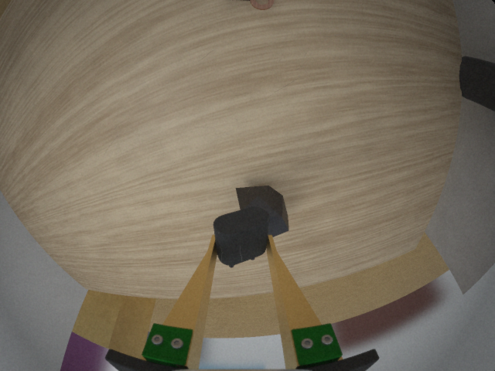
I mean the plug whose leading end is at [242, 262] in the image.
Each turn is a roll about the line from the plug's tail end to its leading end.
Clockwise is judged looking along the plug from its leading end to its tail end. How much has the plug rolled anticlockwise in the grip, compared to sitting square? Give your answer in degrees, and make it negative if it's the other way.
-24

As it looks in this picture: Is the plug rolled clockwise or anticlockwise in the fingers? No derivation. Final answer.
Anticlockwise
